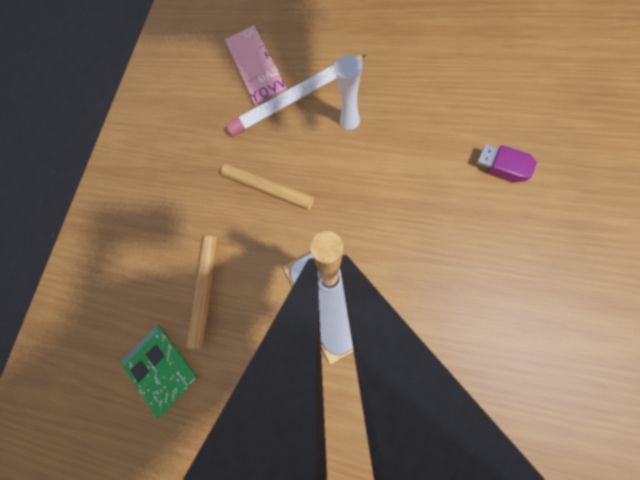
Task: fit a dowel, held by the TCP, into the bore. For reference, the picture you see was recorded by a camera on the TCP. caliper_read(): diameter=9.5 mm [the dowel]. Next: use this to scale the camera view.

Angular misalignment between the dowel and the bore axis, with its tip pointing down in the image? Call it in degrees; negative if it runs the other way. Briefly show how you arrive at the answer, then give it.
Tip at x=329, y=276
50 mm back along its center line: x=328, y=261
If it were straight, that would be at x=327, y=261
The difference has a component of 0.4 px up in the image
At about 2.58 px/mm, that's 0.4 / 2.58 = 0.2 mm
Its rear end leans asin(0.2 / 50) = 0° that way
Answer: 0
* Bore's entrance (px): x=329, y=278
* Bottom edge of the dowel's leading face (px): x=329, y=285
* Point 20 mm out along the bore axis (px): x=329, y=274
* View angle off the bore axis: 6°
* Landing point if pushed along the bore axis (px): x=329, y=278
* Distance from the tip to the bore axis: 0.0 mm
